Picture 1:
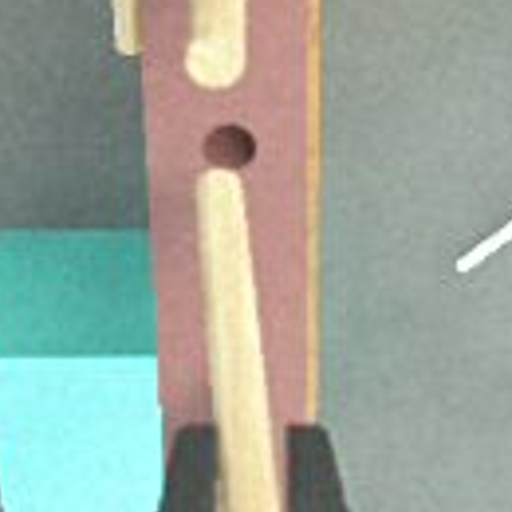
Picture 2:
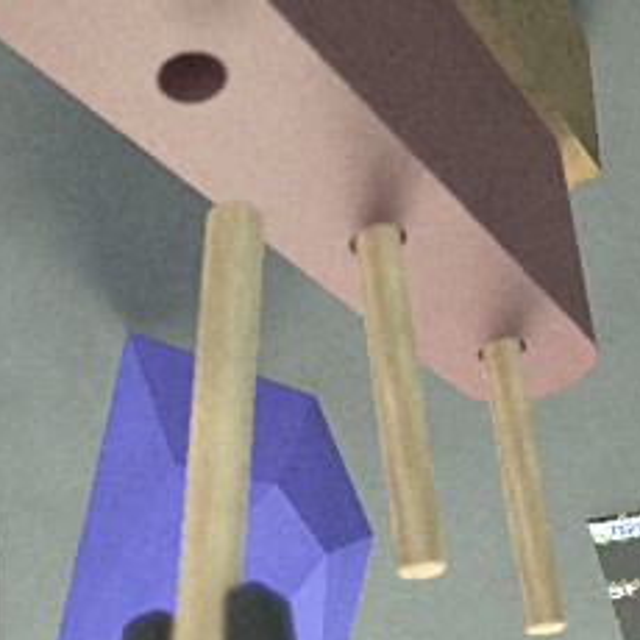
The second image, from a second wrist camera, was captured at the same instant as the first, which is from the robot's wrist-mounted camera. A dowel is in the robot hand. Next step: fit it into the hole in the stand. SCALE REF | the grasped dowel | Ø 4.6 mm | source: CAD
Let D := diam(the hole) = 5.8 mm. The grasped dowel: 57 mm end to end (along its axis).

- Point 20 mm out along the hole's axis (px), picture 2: x=212, y=300

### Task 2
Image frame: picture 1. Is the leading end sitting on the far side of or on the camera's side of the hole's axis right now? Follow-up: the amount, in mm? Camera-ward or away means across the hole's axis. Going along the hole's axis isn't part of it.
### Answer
Camera's side, 3 mm

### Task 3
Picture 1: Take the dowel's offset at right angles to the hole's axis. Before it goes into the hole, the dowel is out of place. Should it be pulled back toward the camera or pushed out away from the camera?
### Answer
Pushed out
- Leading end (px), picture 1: x=217, y=186
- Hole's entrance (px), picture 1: x=229, y=147
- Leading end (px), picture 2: x=235, y=218
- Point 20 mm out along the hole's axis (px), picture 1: x=225, y=259
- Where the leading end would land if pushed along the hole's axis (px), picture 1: x=220, y=123

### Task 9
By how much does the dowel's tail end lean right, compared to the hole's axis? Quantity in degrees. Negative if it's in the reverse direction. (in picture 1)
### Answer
5.4

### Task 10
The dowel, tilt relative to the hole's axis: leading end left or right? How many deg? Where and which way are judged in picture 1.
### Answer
Left, 5.4°
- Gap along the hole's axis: 12 mm
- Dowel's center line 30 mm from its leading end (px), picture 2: x=211, y=571

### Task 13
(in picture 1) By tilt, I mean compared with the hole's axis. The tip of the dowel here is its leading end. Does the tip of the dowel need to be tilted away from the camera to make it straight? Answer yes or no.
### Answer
yes

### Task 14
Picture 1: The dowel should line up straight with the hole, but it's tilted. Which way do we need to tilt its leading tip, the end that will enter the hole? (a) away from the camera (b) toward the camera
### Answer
a
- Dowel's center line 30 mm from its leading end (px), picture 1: x=241, y=417
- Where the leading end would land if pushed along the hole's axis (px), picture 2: x=223, y=92
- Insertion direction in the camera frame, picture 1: [0.01, -0.48, 0.88]
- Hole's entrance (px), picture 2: x=192, y=78
